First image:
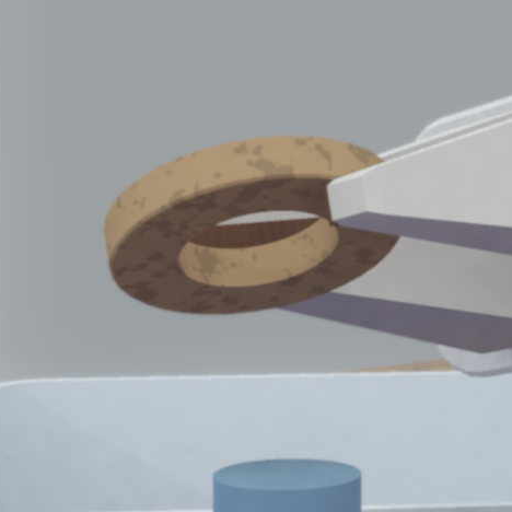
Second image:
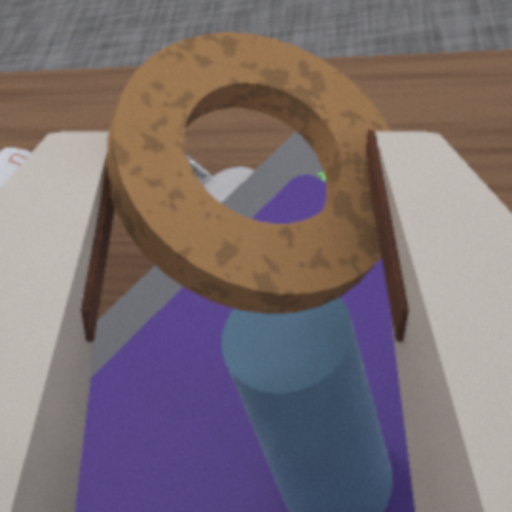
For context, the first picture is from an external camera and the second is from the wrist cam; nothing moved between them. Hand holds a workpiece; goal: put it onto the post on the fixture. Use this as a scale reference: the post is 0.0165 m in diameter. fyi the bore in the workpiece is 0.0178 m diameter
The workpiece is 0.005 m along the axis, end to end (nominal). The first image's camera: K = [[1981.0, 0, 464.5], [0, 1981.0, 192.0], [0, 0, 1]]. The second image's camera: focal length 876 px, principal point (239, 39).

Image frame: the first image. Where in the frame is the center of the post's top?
(287, 473)

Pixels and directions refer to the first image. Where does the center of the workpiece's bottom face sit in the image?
(259, 250)

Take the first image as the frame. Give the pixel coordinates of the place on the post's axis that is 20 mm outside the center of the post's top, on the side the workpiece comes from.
(286, 295)

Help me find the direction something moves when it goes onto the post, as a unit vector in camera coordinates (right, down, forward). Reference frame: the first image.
[0.00, 1.00, 0.07]

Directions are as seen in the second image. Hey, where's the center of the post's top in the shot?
(285, 332)

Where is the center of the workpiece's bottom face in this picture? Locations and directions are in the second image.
(251, 173)

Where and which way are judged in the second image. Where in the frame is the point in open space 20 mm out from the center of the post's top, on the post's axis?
(248, 224)

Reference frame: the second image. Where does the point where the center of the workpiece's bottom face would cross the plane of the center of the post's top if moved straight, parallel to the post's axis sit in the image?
(296, 313)

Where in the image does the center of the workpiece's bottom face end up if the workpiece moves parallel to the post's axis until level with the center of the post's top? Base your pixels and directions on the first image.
(260, 475)

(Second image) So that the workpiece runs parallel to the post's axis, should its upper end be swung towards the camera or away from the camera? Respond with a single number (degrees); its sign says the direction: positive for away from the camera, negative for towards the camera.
+20.8

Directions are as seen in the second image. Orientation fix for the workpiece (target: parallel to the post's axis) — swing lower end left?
No

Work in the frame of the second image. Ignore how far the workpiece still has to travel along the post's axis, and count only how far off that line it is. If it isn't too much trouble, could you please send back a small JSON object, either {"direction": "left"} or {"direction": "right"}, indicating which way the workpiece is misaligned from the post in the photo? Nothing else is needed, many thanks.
{"direction": "right"}

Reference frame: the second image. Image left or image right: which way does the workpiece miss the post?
Image right

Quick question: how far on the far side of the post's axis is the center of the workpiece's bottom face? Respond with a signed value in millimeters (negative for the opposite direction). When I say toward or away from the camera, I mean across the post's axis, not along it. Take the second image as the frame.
+2

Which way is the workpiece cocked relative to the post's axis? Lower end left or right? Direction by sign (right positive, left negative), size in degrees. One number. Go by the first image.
+9.1

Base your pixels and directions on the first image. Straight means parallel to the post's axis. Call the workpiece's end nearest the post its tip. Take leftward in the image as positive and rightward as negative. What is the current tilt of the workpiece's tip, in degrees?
-9.1°
